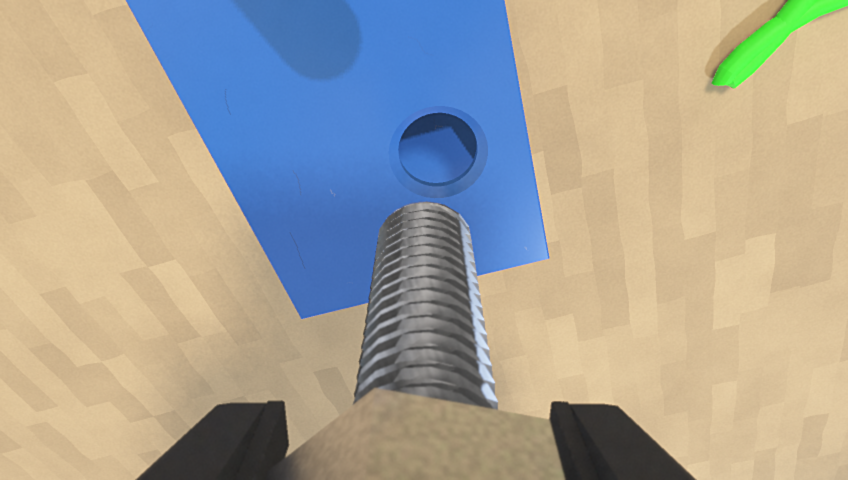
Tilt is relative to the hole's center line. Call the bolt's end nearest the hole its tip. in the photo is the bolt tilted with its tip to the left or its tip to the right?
right
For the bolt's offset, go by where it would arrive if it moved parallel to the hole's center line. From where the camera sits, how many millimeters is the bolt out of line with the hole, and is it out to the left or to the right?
5 mm, to the left
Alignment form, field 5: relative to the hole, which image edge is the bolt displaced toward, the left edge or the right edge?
Left edge
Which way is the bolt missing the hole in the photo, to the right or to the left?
It's missing it to the left.
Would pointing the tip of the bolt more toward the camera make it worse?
No
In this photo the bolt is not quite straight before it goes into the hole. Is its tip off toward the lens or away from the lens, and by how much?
Away from the lens, 3°
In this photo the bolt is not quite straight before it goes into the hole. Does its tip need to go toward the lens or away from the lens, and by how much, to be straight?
Toward the lens, 3°
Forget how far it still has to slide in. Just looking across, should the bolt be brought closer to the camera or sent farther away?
closer
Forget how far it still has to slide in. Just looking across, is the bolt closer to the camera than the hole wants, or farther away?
farther away
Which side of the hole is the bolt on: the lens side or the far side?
the far side
